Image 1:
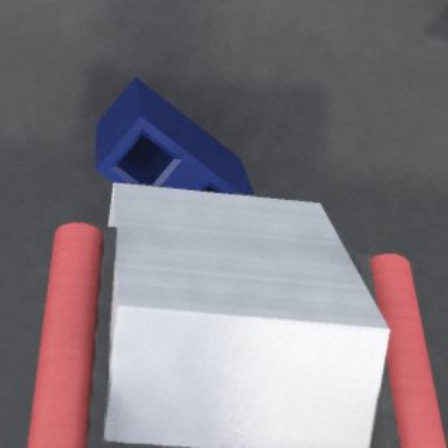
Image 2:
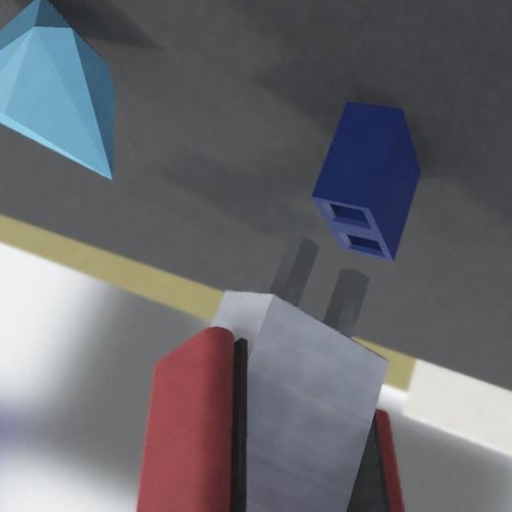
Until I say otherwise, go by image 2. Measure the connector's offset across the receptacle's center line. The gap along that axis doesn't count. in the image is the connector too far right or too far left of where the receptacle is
too far left
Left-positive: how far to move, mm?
-2.3 mm
